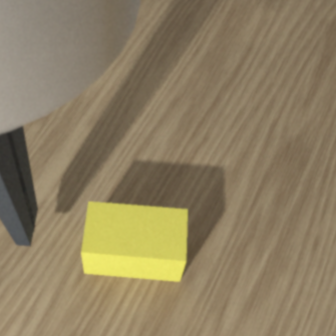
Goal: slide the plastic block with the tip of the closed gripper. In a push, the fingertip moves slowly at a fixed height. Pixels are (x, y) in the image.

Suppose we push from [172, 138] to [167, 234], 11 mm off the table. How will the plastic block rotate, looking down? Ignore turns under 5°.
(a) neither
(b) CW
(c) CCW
b

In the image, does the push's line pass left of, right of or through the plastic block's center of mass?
Right of it

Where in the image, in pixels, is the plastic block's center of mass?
[134, 242]

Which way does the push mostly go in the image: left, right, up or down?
down
